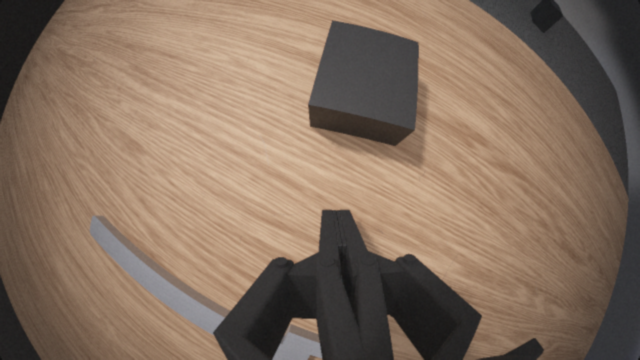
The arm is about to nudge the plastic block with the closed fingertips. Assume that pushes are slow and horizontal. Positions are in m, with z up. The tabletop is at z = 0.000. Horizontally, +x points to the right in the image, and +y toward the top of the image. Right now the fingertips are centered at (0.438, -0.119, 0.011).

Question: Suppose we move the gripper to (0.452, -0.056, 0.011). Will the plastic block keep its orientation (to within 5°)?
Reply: Yes.
